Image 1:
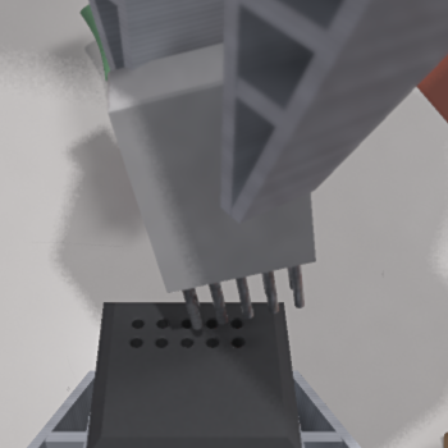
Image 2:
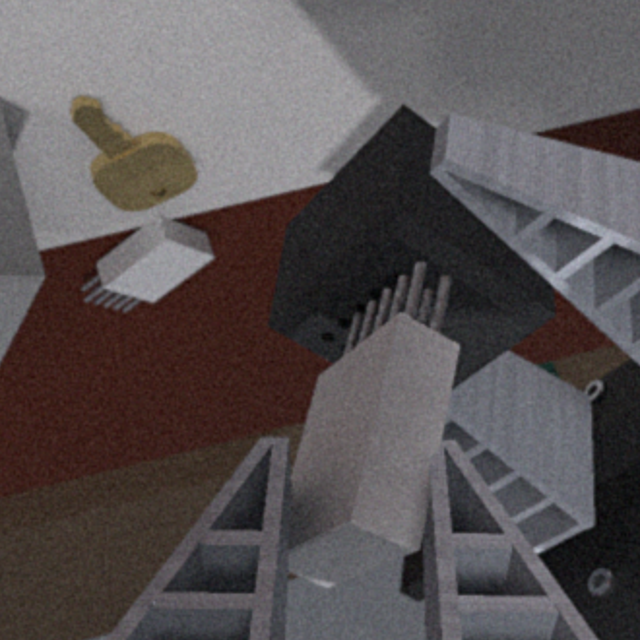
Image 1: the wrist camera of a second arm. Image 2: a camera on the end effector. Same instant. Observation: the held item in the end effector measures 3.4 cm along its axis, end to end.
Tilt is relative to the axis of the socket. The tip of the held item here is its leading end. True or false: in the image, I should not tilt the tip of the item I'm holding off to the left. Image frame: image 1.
False
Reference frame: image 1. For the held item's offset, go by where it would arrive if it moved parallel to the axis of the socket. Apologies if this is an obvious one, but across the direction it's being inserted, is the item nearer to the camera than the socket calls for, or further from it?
further
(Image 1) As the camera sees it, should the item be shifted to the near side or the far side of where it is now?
the near side
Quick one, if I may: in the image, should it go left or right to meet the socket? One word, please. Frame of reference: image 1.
left
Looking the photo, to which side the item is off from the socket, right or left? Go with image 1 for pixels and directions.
Right
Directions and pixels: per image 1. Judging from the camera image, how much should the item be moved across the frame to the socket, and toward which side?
8.1 mm toward the left
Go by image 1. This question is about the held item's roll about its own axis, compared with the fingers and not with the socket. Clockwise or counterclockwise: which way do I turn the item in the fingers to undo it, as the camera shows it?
counterclockwise
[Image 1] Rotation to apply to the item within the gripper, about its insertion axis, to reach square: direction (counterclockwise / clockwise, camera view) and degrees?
counterclockwise, 30°
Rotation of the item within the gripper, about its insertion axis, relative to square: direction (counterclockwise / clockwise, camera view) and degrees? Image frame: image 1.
clockwise, 30°
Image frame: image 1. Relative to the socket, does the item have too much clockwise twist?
No.
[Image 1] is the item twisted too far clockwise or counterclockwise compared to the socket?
counterclockwise
